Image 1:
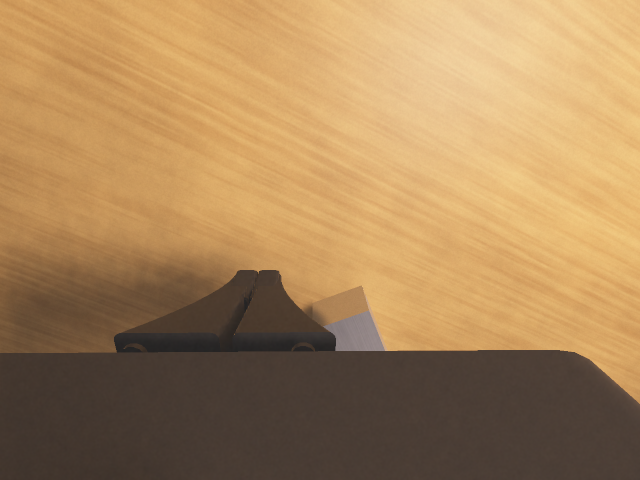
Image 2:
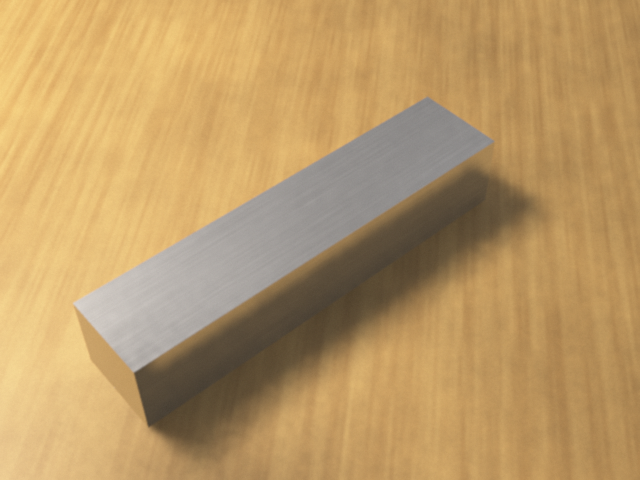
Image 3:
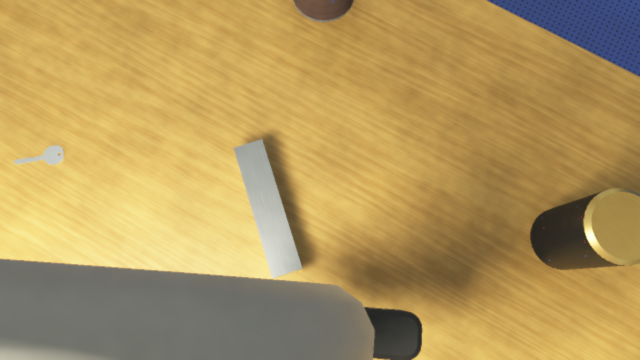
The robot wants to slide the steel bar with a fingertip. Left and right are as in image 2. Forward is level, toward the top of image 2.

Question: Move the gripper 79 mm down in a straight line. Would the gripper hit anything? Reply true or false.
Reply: true
